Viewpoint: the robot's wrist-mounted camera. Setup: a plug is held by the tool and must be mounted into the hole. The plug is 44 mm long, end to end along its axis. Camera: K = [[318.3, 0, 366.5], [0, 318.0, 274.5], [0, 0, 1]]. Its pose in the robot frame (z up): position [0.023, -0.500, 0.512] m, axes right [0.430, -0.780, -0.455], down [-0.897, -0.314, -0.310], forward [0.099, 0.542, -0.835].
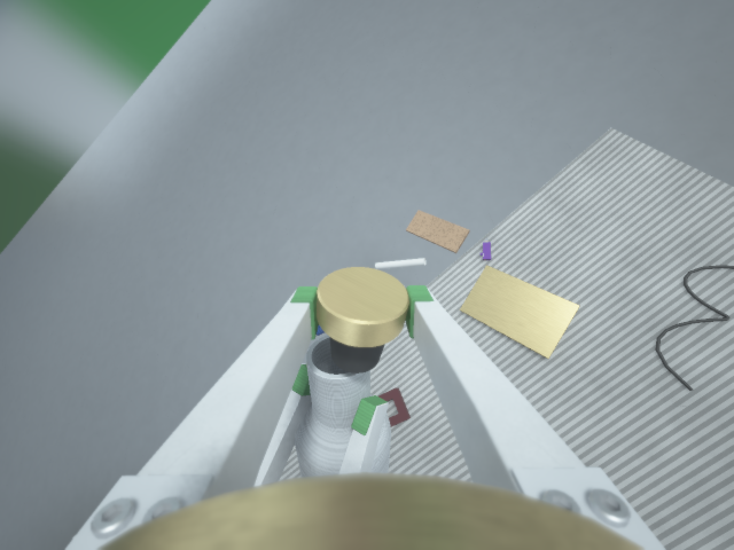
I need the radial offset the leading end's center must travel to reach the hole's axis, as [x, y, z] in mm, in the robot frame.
[0.4, 14.1, -0.4]
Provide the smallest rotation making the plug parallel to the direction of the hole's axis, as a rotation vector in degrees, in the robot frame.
[-5, -1, 5]
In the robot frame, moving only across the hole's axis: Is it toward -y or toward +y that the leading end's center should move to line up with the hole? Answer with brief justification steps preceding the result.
Move to the right ≈ -9.8 mm, along [0.47, -0.72, -0.50]
Move further from the camera ≈ 10.2 mm, along [0.50, 0.69, -0.53]
y: -9.8 × -0.72 + 10.2 × 0.69 = 14.1 mm
=> +y
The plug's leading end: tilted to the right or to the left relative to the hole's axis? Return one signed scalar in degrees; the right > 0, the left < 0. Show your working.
Leading end at [355, 353]
30 mm back along its center line: [361, 312]
If it were straight, that would be at [354, 309]
The difference has a component of 6.3 px to the right
At about 1.98 px/mm, that's 6.3 / 1.98 = 3.2 mm
Its tail end leans asin(3.2 / 30) = 6° that way, so its leading end points to the left
=> -6
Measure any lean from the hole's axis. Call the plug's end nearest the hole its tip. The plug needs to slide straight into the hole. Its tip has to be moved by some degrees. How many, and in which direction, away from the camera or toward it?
4 degrees, toward the camera.
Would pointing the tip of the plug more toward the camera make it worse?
No
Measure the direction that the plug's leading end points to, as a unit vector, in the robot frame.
[-0.73, 0.13, -0.67]
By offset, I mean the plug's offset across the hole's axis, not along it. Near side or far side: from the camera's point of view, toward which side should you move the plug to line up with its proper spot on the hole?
Far side
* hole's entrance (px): [338, 353]
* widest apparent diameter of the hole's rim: 54 px
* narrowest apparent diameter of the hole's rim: 38 px
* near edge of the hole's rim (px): [338, 374]
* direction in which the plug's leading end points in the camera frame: [-0.11, 0.82, 0.56]
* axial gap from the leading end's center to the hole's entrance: 9.3 mm
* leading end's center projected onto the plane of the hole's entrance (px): [355, 365]
